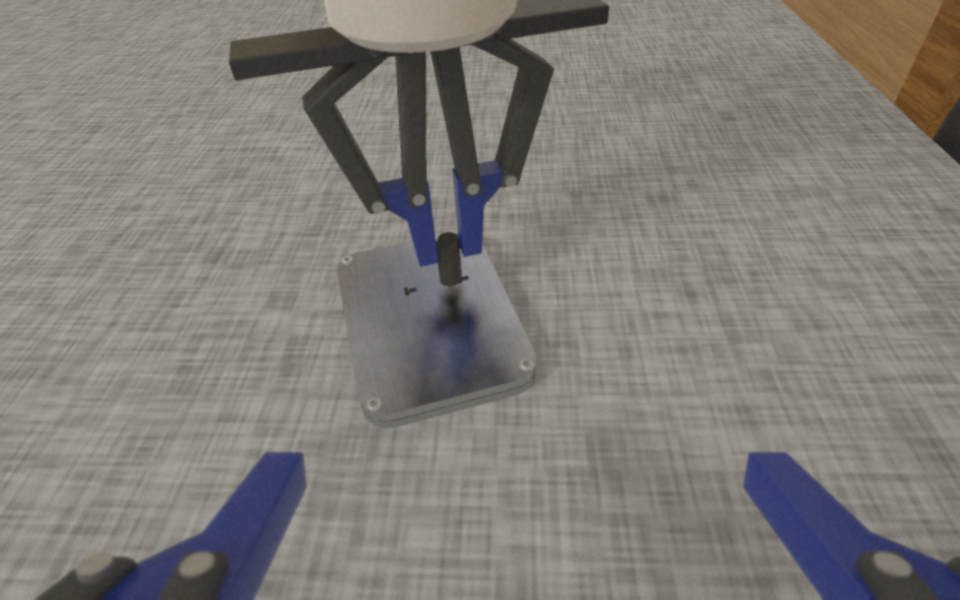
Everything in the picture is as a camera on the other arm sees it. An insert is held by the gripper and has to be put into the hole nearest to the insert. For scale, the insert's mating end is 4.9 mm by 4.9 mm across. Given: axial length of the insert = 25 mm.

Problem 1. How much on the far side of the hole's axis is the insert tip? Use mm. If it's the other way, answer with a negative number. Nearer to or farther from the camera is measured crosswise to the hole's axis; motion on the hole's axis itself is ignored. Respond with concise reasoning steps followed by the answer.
Tip at x=451, y=285, hole at x=462, y=278
Gap along the axis ≈ 0.2 mm
Pushed straight in, it lands at x=451, y=285
Its miss has a component of 5.7 px nearer to the camera
Scale that way ≈ 1.48 px/mm
Offset = 5.7 / 1.48 = 3.9 mm
Answer: -3.9
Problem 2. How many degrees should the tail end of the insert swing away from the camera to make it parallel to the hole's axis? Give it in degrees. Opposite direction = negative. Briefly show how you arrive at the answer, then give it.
If it were straight, the insert would be seen about 48° from end-on
It's seen about 48° from end-on
Its tail end leans 48 - 48 = 0°
Answer: 0
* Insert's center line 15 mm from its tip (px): x=449, y=259
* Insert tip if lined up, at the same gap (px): x=462, y=278
